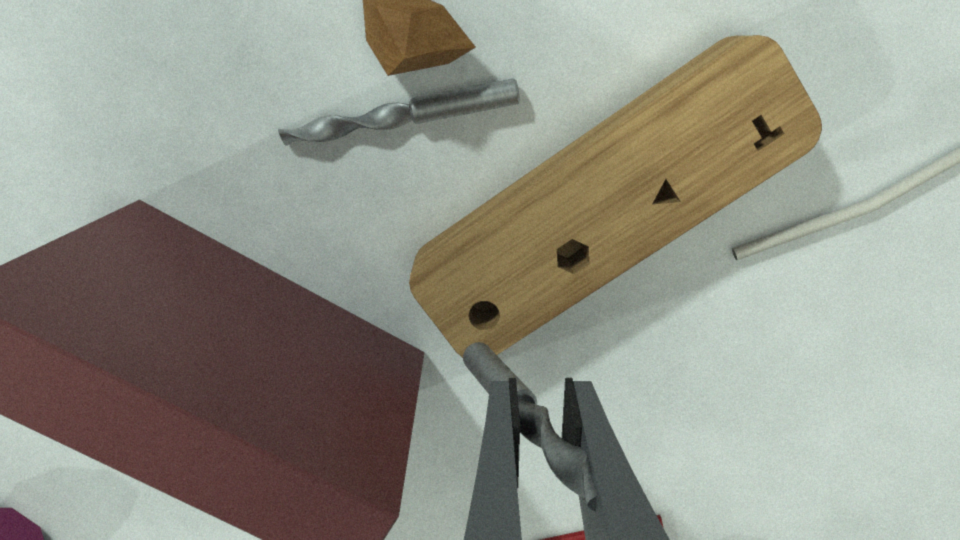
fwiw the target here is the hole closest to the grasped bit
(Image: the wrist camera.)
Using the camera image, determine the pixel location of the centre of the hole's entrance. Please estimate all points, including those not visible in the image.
[484, 315]
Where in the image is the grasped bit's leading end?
[476, 355]
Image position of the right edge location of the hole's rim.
[499, 315]
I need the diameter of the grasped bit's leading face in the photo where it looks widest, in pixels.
24 px
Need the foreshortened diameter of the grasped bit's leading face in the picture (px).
21 px
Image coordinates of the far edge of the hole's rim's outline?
[484, 330]
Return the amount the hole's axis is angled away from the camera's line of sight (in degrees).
20 deg
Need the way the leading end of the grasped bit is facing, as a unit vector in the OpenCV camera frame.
[-0.31, -0.24, 0.92]
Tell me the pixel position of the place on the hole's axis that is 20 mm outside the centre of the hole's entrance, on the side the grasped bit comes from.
[485, 343]
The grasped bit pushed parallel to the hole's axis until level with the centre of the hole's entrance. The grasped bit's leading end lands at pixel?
[475, 310]
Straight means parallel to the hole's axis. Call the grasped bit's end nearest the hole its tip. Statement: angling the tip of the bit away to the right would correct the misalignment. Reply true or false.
true
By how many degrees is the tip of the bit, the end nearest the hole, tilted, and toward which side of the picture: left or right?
18° to the left
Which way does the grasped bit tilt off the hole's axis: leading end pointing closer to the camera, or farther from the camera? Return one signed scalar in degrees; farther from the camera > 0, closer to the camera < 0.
1
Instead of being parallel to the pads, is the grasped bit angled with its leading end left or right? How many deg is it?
left, 18 deg
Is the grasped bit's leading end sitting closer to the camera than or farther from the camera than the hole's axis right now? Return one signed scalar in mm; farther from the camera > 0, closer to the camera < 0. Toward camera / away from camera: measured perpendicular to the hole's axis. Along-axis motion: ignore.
-1
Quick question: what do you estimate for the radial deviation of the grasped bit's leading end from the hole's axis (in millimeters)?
3 mm
